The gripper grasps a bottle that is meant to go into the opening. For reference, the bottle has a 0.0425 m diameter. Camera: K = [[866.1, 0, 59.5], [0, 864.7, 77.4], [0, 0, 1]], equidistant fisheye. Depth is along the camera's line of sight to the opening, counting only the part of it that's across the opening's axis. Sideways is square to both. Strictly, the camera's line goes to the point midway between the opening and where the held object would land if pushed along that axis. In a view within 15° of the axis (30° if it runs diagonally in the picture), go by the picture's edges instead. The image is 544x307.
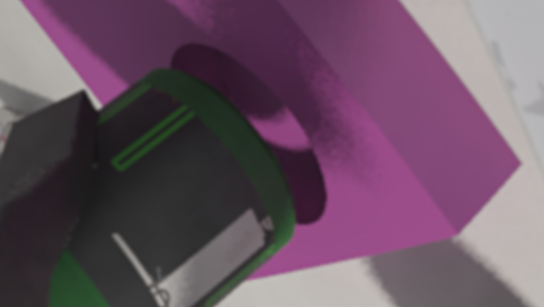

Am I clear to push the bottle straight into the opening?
Yes. It's lined up and straight, so slide it straight in.
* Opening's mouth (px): (244, 137)
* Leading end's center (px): (223, 153)
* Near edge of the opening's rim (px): (284, 104)
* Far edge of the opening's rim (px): (213, 162)
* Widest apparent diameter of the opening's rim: 223 px
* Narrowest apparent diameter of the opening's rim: 91 px
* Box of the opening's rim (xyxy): [170, 42, 327, 225]
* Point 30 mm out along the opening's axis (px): (127, 231)
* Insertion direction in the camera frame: [0.78, -0.55, 0.28]
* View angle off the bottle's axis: 68°
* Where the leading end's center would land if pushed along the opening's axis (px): (243, 137)
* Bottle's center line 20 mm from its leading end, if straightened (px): (144, 216)
